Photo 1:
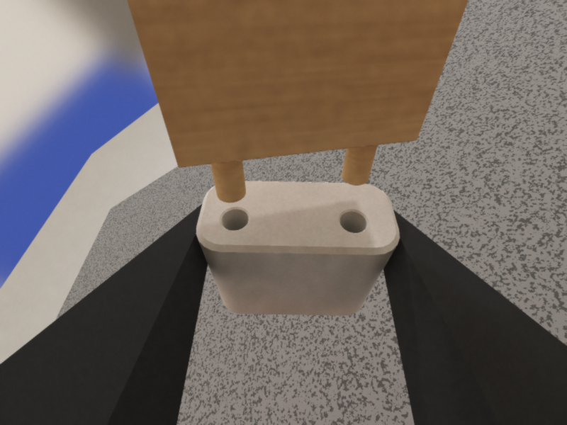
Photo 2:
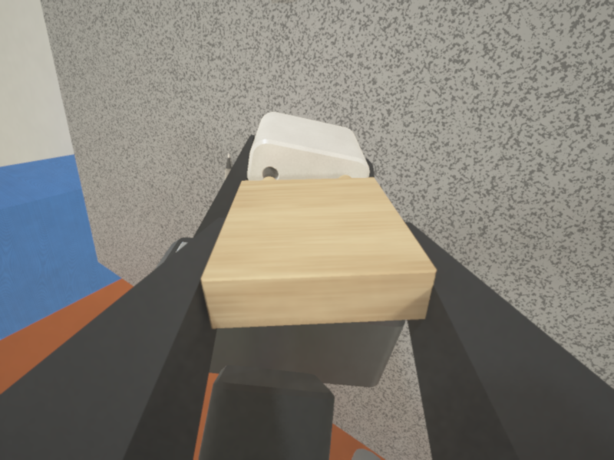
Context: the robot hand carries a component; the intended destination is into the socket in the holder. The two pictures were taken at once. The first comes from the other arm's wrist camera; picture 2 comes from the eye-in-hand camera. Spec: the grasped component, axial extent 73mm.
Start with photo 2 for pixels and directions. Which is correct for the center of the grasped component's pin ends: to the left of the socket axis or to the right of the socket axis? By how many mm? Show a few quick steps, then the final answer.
Leading end at (307, 183), socket at (305, 181)
Gap along the axis ≈ 9.0 mm
Pushed straight in, it lands at (306, 174)
Its miss has a component of 2.0 px to the right
Scale that way ≈ 2.23 px/mm
Offset = 2.0 / 2.23 = 0.9 mm
=> 0.9 mm right
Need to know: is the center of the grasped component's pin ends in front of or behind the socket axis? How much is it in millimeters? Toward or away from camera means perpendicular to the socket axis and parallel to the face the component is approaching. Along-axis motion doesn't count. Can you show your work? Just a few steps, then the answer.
Photo 2: leading end at (307, 183), socket at (305, 181)
Photo 1: leading end at (295, 186), socket at (294, 219)
Let g be the gap along the axis, d the offset away from photo 2's camera, and s the offset to the right in photo 2
s ≈ 0.9 mm
In photo 2 it looks 0.7 mm out along the axis: 0.44 g + 0.9 d - 0.01 s = 0.7
In photo 1 it looks 8.4 mm out along the axis: 0.6 g - 0.76 d + 0.24 s = 8.4
Solving: g = 9.0 mm, d = -3.6 mm
=> 3.6 mm in front
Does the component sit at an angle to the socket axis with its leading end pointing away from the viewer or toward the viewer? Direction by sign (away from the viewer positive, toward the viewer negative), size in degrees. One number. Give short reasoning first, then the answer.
If it were straight, the component would be seen about 27° from end-on
It's seen about 21° from end-on
Its back end leans 27 - 21 = 6° toward the viewer, so its leading end points away from the viewer
=> 6
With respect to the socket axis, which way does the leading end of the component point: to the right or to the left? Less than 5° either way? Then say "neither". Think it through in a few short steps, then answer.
Leading end at (307, 183)
50 mm back along its center line: (314, 245)
If it were straight, that would be at (311, 260)
The difference has a component of 3.8 px to the right
At about 3.5 px/mm, that's 3.8 / 3.5 = 1.1 mm
Its back end leans asin(1.1 / 50) = 1° that way, so its leading end points to the left
=> neither
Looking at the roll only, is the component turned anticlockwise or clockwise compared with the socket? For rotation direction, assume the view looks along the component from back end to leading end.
anticlockwise
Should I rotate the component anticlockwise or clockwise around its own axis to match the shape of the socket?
clockwise
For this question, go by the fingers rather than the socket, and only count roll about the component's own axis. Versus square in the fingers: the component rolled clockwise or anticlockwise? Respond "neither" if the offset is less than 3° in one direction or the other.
neither
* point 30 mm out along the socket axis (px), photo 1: (299, 123)
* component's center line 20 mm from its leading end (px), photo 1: (298, 111)
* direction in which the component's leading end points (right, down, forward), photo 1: [-0.01, 0.72, 0.70]
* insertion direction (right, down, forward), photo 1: [-0.02, 0.64, 0.77]
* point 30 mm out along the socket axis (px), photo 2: (306, 217)
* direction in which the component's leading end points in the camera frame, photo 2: [-0.05, -0.46, 0.88]
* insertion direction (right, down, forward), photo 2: [-0.03, -0.56, 0.83]
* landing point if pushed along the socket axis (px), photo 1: (294, 208)
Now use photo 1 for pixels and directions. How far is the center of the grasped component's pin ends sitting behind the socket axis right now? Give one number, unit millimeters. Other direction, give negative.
3.7
